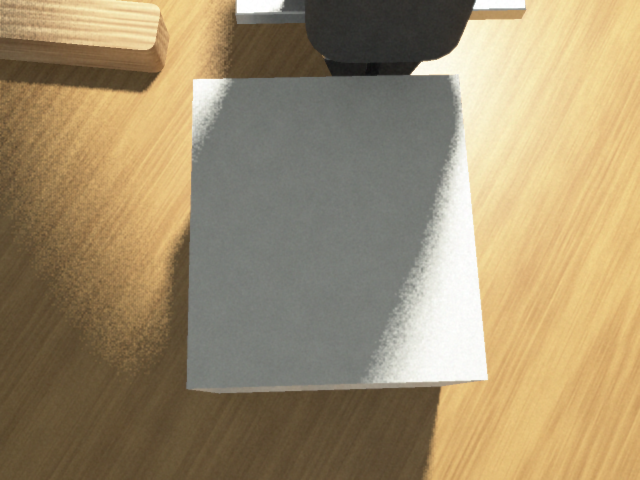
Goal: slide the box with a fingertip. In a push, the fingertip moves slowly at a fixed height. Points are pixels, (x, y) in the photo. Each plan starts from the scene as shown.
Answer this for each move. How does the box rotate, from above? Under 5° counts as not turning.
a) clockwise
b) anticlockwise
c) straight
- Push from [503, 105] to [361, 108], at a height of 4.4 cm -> b
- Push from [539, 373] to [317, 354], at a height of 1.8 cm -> a
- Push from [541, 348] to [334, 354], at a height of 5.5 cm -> a
